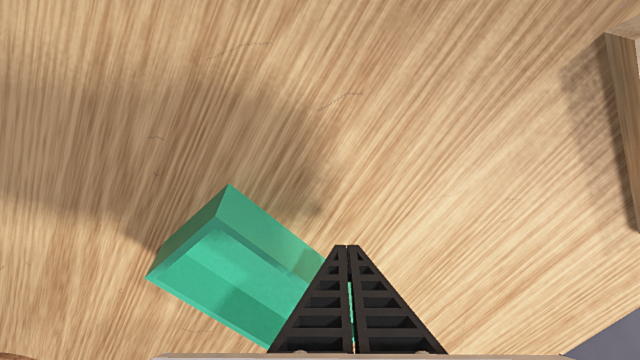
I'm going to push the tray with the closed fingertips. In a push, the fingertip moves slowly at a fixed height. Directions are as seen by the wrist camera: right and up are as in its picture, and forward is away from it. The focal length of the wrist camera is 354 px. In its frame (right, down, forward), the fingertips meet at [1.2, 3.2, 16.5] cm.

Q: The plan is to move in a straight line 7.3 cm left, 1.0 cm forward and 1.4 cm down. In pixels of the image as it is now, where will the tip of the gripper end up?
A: [196, 273]

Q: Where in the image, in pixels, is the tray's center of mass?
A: [270, 281]

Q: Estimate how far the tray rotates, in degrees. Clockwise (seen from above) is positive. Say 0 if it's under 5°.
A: -36
